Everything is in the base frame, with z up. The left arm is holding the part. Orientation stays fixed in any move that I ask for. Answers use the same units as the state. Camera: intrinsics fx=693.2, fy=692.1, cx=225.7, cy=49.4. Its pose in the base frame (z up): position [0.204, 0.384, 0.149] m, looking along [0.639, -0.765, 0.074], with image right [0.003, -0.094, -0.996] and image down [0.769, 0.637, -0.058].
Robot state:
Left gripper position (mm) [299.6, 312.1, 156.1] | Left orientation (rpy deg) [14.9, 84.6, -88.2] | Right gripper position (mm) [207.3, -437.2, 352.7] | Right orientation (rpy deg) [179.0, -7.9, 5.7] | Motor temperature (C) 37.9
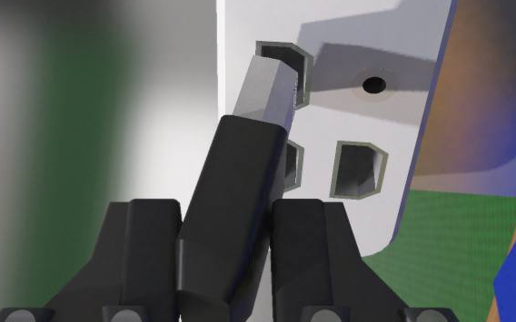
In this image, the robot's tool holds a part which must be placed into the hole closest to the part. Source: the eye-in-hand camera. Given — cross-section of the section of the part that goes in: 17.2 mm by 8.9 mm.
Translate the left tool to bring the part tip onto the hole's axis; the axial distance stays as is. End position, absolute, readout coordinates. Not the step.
[303.0, 312.1, 154.6]

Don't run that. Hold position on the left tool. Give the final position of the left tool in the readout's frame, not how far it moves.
[299.6, 312.1, 156.1]

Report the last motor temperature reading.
37.9 C
